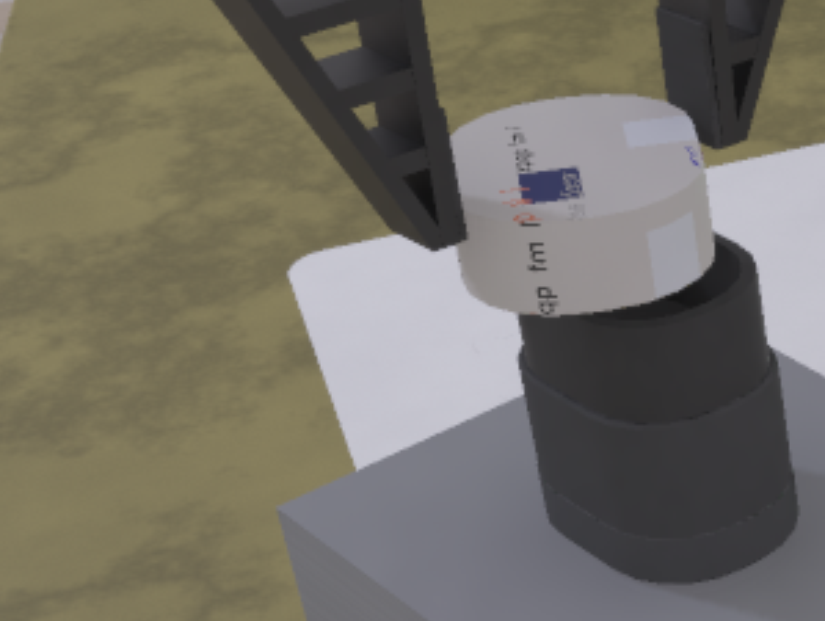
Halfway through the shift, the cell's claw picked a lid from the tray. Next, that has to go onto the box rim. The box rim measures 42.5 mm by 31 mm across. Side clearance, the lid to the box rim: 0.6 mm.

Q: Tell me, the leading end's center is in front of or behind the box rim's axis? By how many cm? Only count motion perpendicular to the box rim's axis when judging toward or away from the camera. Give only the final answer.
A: 1.55 cm in front
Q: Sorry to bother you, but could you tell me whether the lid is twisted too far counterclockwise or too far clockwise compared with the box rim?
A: Clockwise
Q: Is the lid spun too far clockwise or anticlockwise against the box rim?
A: clockwise
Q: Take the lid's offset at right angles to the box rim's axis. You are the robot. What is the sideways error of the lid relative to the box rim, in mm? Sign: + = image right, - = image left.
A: -6.3 mm
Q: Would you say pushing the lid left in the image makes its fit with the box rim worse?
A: Yes
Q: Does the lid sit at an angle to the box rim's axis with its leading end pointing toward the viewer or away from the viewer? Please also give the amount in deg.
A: 3.8° toward
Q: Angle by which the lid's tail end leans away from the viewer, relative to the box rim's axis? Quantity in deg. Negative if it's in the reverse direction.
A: 3.8
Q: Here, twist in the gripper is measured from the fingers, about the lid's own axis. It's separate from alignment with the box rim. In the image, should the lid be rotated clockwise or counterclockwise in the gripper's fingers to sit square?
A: counterclockwise
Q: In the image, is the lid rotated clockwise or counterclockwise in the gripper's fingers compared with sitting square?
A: clockwise
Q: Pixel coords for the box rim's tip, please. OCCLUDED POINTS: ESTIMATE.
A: (631, 264)
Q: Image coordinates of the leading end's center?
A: (585, 245)
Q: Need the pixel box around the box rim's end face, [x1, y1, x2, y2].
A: [507, 206, 756, 327]
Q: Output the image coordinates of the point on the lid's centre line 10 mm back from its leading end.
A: (576, 182)
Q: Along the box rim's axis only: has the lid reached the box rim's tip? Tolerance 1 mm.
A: No
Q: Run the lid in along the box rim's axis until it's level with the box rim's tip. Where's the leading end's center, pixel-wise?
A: (598, 317)
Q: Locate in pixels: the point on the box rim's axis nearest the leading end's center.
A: (619, 194)
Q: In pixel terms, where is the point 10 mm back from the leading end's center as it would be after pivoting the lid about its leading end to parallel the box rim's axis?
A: (575, 184)
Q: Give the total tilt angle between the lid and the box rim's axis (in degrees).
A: 4.0
